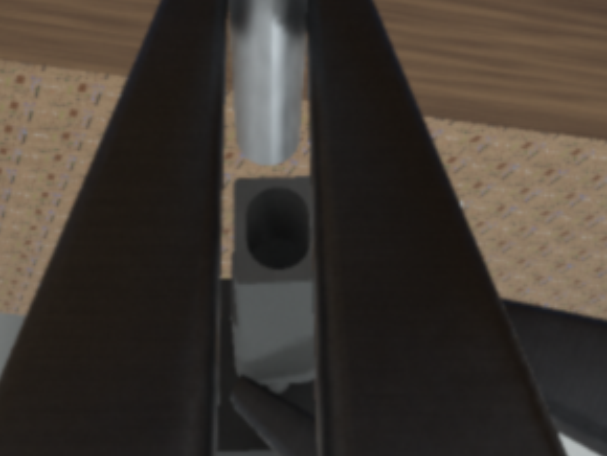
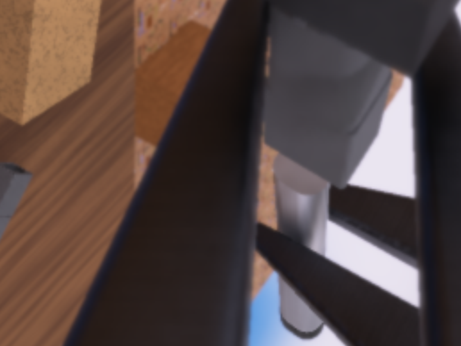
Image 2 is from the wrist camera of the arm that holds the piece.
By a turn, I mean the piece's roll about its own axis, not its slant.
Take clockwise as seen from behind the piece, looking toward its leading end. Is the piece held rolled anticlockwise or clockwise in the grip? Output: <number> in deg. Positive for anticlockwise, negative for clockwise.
-30
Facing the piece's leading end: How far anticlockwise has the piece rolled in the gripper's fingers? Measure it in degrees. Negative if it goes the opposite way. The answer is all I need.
30
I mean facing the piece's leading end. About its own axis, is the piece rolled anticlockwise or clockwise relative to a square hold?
anticlockwise
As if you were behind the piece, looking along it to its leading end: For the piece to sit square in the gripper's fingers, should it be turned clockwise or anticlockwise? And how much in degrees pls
30° anticlockwise
